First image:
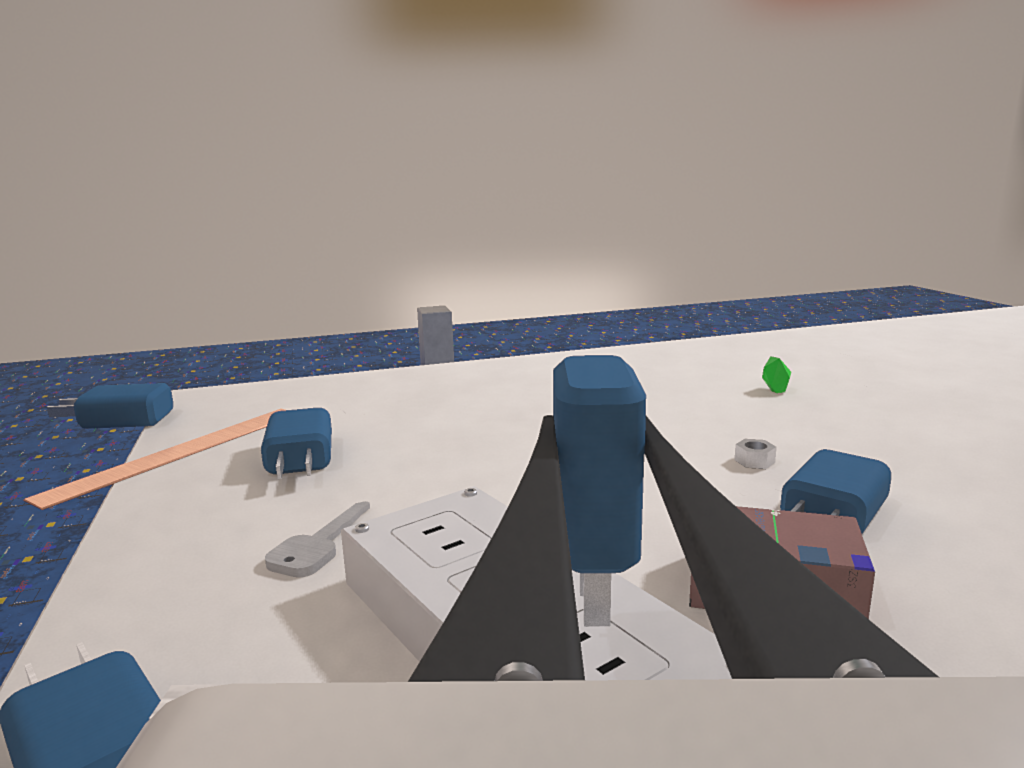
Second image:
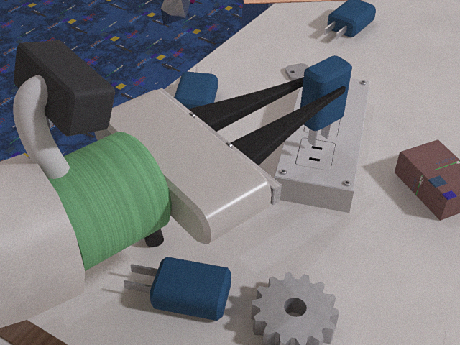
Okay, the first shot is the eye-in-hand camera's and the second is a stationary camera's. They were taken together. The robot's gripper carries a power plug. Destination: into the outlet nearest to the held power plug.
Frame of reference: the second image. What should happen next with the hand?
Turn the power plug 37° counterclockwise, as seen from its tail end. Then guide it straight in.
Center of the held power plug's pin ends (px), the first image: (594, 609)
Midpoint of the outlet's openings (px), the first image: (593, 652)
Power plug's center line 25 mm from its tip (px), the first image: (595, 519)
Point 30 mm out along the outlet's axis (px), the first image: (594, 547)
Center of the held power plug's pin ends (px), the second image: (318, 140)
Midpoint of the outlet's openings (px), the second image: (315, 153)
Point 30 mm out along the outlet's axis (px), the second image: (320, 120)
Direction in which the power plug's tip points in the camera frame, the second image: [-0.02, 0.73, 0.68]
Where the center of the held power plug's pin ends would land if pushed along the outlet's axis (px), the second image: (316, 153)
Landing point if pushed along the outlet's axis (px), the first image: (594, 651)
